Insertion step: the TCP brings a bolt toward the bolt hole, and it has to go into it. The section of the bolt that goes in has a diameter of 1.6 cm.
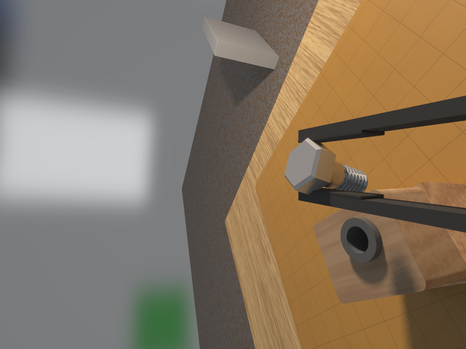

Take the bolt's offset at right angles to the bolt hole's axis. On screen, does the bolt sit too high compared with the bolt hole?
Yes

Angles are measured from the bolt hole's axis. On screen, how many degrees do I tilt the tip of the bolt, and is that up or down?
16°, up

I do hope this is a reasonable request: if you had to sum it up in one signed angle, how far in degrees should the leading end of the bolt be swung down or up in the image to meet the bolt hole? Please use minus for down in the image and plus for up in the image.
+16°

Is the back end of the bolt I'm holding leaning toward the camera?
Yes.

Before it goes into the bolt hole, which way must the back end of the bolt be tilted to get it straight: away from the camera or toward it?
The back end must be tilted 4° away from the camera.

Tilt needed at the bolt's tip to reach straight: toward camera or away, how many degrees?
Toward, 4°

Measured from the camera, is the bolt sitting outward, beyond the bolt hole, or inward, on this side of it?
Inward
